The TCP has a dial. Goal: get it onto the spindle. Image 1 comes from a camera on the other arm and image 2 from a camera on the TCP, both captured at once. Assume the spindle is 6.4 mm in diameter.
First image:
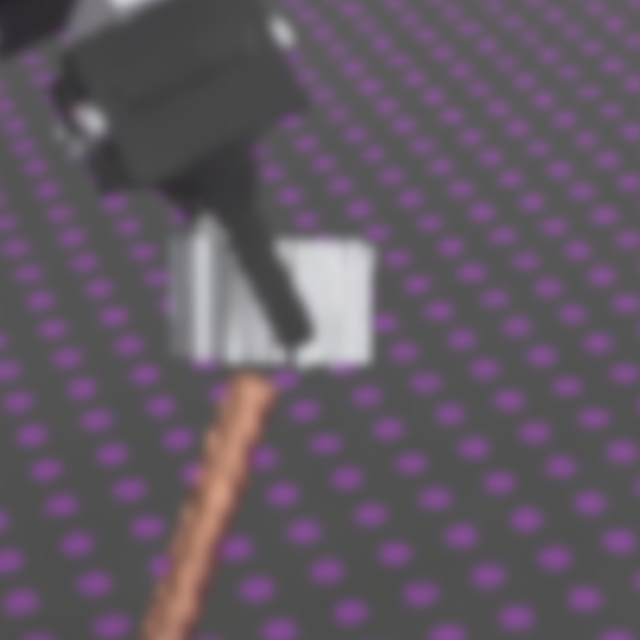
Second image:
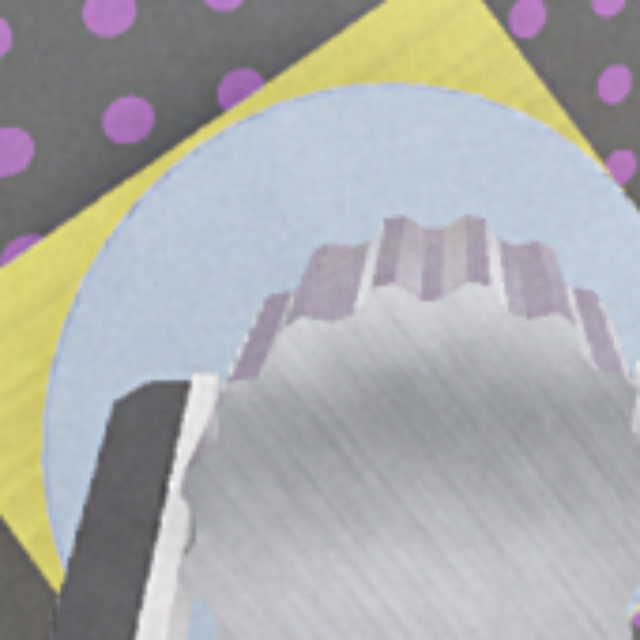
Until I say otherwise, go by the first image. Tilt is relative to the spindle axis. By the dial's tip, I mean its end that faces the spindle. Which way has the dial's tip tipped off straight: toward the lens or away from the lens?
Toward the lens, by 6°.
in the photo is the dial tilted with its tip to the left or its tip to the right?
right
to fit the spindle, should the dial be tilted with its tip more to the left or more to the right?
left
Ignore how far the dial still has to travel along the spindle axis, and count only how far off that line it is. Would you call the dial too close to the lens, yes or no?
Yes
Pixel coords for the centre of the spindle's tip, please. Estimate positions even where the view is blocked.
(256, 380)
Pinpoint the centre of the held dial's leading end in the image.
(269, 355)
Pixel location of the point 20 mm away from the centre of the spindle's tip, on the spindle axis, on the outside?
(304, 241)
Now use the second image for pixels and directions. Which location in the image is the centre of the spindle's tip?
(370, 410)
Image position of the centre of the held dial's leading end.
(431, 411)
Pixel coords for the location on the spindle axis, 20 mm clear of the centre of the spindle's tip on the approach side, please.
(407, 440)
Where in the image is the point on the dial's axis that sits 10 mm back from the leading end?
(429, 480)
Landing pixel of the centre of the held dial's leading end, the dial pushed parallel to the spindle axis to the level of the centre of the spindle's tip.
(422, 406)
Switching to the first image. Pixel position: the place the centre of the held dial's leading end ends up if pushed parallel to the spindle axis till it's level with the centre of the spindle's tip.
(258, 386)
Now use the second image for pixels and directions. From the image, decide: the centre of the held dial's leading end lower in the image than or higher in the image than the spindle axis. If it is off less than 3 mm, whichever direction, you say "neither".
neither
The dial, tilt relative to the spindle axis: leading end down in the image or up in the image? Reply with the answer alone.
up
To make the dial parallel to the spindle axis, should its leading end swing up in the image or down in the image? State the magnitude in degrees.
17 deg down
